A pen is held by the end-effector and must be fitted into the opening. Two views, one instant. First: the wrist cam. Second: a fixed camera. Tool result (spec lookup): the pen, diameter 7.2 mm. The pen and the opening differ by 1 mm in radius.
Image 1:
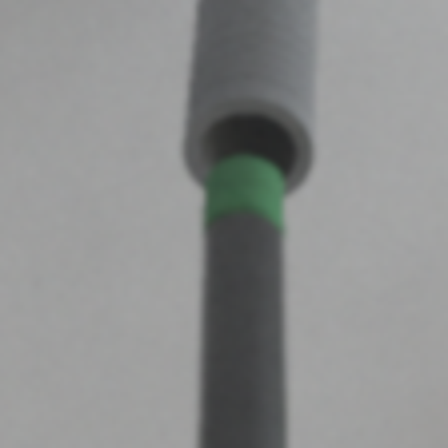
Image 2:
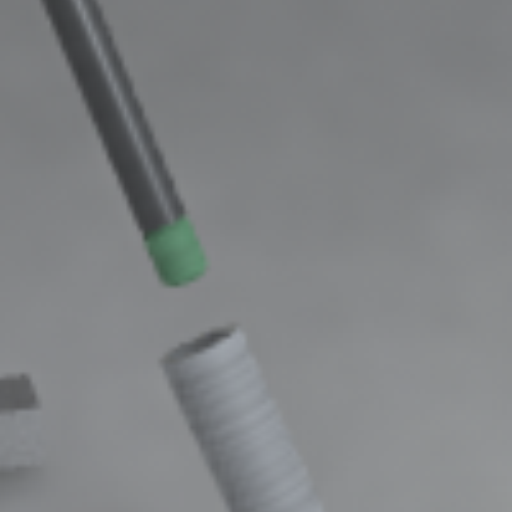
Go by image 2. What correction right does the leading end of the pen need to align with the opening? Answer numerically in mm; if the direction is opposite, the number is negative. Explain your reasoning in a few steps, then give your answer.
Leading end at (187, 279), opening at (199, 344)
Gap along the axis ≈ 8.9 mm
Pushed straight in, it lands at (213, 335)
Its miss has a component of 16.8 px right
Scale that way ≈ 7.08 px/mm
Offset = 16.8 / 7.08 = 2.4 mm
So: -2.4
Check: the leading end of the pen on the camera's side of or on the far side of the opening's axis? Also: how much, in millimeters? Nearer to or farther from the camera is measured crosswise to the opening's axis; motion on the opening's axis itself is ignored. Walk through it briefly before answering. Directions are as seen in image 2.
Image 2: leading end at (187, 279), opening at (199, 344)
Image 1: leading end at (243, 183), opening at (248, 153)
Let g be the gap along the axis, d the offset away from image 2's camera, and s the offset to the right in image 2
s ≈ 2.4 mm
In image 2 it looks 9.1 mm out along the axis: 0.98 g + 0.18 d = 9.1
In image 1 it looks -0.2 mm across the axis (right is positive): -0.79 d + 0.62 s = -0.2
Solving: g = 8.9 mm, d = 2.1 mm
So: Far side, 2.1 mm
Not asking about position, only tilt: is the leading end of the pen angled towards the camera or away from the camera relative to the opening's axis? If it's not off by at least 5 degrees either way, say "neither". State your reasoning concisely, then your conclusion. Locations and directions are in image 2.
If it were straight, the pen would be seen about 80° from end-on
It's seen about 79° from end-on
Its rear end leans 80 - 79 = 1° towards the camera, so its leading end points away from the camera
So: neither
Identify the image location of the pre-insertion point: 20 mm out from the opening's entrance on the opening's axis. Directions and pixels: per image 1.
(239, 291)
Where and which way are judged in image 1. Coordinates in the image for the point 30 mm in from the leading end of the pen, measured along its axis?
(242, 410)
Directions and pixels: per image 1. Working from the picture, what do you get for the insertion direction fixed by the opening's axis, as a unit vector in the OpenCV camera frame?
[0.04, -0.74, 0.67]
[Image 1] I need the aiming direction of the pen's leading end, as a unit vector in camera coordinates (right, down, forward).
[0.00, -0.73, 0.68]
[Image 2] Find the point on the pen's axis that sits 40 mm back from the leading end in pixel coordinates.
(77, 21)
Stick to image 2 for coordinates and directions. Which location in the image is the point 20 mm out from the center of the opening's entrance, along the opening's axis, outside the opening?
(140, 218)
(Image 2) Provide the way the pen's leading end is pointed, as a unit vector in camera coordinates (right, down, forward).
[0.37, 0.91, 0.21]
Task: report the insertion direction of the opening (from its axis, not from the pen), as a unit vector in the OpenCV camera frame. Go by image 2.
[0.40, 0.90, 0.19]
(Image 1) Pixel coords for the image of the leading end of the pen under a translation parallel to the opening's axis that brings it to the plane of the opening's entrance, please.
(247, 124)
